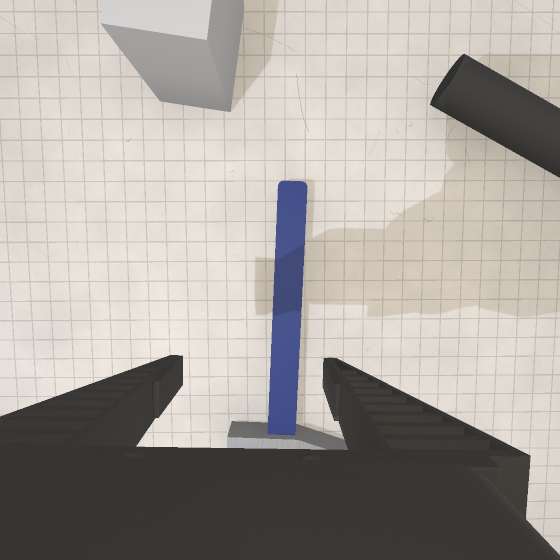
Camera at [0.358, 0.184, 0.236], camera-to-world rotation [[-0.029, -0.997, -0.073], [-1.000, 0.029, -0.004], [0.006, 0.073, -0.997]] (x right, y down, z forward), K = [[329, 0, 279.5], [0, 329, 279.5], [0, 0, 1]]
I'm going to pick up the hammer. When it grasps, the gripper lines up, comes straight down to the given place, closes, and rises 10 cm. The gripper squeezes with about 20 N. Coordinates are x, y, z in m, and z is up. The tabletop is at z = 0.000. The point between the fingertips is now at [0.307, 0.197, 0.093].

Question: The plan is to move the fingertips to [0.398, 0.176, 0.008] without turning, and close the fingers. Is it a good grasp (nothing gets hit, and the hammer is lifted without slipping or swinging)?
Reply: No.

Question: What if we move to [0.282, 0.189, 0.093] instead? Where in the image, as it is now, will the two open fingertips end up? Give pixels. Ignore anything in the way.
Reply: [203, 424] and [341, 426]

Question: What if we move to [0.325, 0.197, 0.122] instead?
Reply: [156, 349] and [333, 352]

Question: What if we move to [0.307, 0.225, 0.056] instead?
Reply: [151, 348] and [262, 350]

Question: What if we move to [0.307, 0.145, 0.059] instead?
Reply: [295, 345] and [408, 347]

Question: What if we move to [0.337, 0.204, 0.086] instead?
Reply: [168, 302] and [303, 305]

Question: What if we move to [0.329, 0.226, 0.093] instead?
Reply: [113, 323] and [255, 326]

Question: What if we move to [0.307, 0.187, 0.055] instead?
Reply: [220, 345] and [331, 347]

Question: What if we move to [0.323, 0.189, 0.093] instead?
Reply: [199, 334] and [339, 337]
